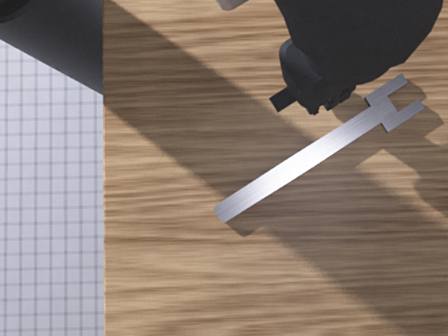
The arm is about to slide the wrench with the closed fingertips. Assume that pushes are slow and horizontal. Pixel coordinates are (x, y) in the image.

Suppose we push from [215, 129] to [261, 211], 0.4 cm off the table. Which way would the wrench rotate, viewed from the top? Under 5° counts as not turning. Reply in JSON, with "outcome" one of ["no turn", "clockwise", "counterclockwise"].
{"outcome": "counterclockwise"}
